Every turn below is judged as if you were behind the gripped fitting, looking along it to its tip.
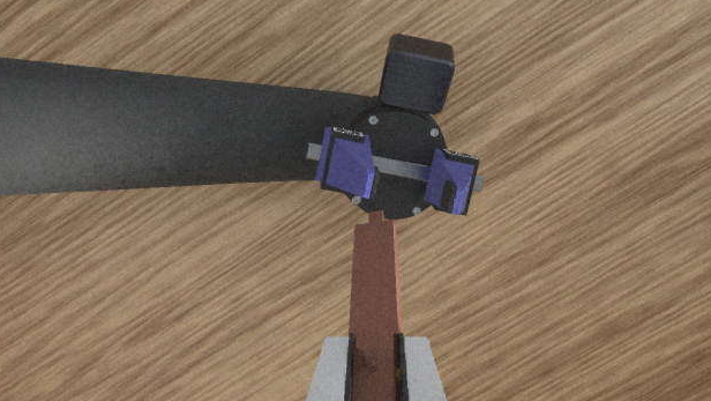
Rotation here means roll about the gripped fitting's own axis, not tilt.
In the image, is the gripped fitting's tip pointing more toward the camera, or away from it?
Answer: Away

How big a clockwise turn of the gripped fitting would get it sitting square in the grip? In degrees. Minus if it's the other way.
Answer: 10
